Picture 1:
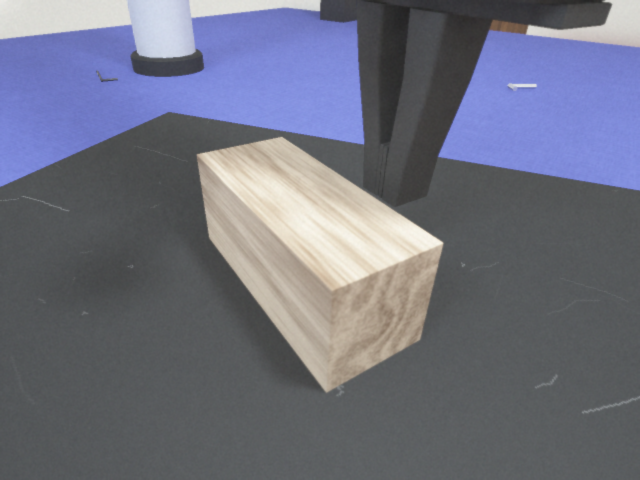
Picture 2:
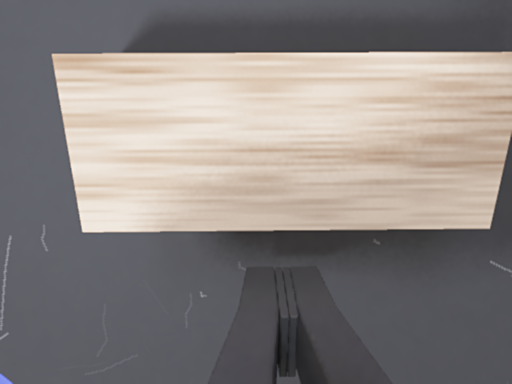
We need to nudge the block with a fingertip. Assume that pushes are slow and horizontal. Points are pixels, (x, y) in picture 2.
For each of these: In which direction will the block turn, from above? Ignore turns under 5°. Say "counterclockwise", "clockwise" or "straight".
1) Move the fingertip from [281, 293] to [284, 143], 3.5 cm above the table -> straight
